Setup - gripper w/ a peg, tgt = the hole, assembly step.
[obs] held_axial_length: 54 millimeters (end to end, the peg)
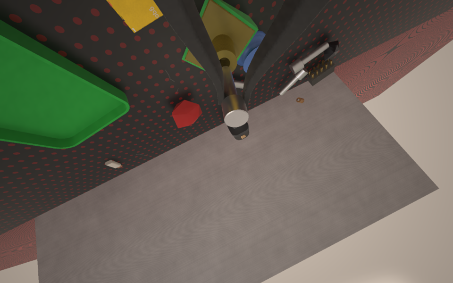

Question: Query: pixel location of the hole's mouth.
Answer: [224, 63]
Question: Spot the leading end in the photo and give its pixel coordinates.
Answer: [225, 70]
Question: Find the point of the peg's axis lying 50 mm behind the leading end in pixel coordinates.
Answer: [235, 114]
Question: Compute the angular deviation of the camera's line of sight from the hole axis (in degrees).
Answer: 30 degrees
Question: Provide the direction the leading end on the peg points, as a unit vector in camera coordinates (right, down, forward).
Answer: [-0.14, -0.81, 0.57]
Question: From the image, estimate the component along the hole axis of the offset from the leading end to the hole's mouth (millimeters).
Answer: 3.7 mm
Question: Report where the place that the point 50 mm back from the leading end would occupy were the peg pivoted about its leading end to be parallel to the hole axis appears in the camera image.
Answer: [230, 115]
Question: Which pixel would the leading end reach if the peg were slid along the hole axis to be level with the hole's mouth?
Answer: [225, 68]
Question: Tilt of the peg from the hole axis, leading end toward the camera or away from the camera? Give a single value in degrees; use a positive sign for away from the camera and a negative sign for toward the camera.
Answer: -1
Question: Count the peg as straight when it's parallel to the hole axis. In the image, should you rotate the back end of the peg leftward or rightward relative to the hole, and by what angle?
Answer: Leftward, 4°
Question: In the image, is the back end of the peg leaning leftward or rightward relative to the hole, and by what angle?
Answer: Rightward, 4°
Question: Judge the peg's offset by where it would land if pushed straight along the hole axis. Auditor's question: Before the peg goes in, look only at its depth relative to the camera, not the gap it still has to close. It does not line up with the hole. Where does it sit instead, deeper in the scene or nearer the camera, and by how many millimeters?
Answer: Deeper in the scene, 4.4 mm
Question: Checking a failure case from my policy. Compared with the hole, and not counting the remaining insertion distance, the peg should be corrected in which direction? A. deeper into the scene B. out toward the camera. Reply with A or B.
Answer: B
